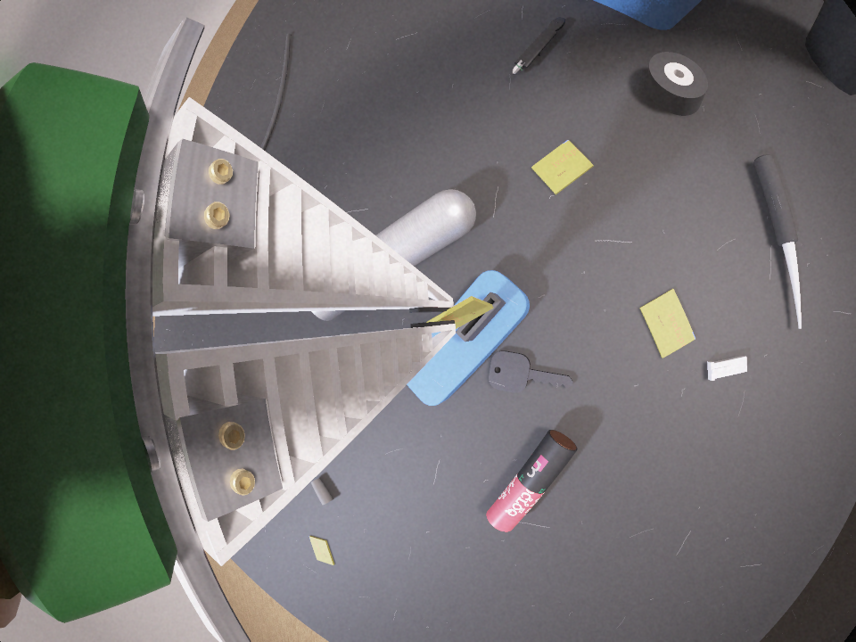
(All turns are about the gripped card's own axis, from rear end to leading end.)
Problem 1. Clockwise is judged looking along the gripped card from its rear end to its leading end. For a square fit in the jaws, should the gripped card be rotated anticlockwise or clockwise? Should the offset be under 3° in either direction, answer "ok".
Clockwise

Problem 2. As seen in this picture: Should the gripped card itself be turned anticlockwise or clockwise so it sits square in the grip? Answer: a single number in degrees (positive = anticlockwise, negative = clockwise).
-23

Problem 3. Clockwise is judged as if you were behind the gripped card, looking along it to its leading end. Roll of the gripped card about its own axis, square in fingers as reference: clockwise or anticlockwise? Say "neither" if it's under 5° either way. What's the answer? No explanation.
Anticlockwise
